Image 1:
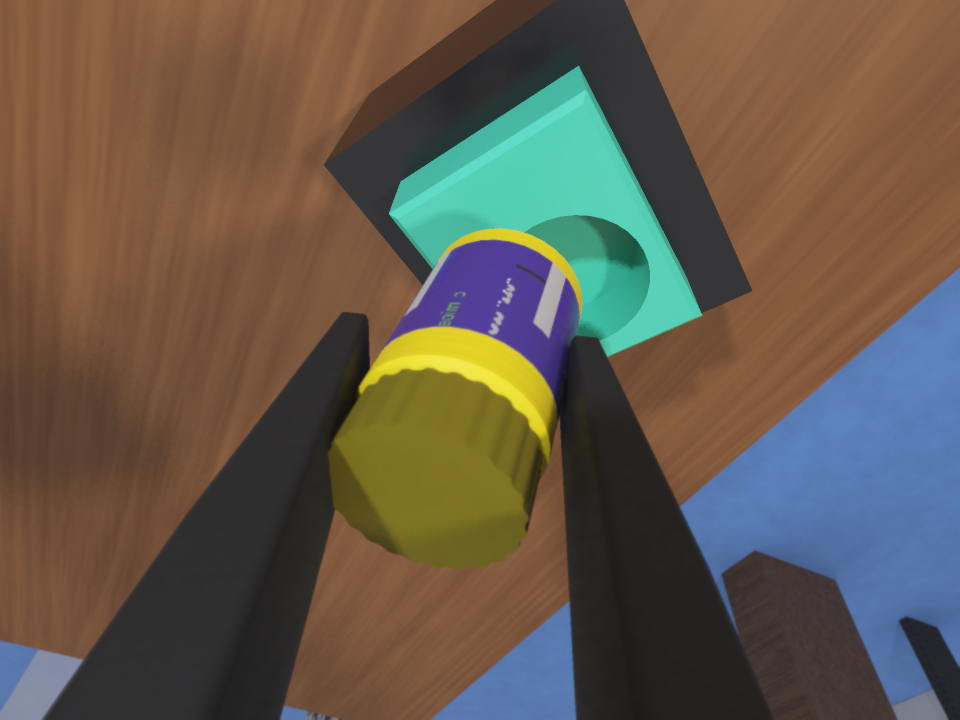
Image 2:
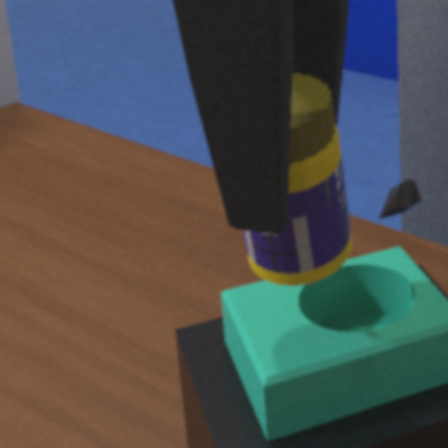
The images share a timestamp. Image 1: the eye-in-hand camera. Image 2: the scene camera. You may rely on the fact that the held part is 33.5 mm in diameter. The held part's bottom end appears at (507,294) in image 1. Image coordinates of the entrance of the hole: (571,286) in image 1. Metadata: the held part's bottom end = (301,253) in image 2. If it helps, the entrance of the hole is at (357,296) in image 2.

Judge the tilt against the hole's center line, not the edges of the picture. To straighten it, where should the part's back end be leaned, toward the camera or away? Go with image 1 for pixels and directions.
It should be leaned away from the camera.

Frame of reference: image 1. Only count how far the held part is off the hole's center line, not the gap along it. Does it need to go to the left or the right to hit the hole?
right

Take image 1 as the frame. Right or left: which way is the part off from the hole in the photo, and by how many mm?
Left, 15.6 mm

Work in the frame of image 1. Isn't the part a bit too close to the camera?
Yes

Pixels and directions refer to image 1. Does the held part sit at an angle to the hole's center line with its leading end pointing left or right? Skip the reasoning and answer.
right

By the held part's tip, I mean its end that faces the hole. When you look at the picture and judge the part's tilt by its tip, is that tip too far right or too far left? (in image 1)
The tip is too far right.
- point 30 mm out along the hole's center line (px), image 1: (580,356)
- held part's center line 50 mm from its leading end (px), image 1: (439,459)
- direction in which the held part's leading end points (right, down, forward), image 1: [0.25, -0.60, 0.76]
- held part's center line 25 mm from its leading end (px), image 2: (291,192)
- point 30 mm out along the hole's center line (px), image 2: (354,220)
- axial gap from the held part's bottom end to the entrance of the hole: 26.6 mm
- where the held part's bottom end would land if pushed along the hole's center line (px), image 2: (305,322)
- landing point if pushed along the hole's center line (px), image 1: (508,237)

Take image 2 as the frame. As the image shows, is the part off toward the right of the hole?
No

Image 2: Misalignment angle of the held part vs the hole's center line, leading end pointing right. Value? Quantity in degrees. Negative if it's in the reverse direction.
4

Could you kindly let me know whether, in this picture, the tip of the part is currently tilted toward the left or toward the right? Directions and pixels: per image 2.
The tip is tilted toward the right.

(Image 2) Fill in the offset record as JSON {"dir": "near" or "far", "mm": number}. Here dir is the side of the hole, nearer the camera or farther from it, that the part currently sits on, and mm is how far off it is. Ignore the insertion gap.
{"dir": "near", "mm": 13.1}
